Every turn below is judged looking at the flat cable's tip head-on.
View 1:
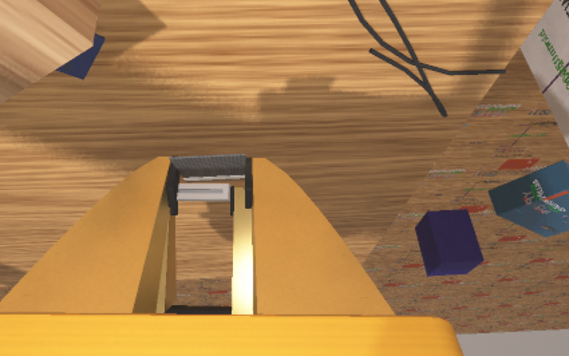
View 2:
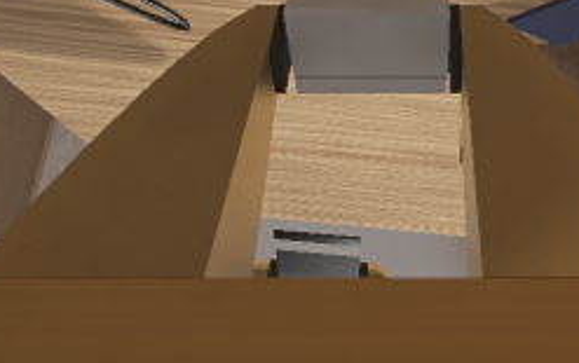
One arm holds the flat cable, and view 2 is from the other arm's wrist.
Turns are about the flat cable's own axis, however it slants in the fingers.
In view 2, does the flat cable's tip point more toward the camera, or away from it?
Toward
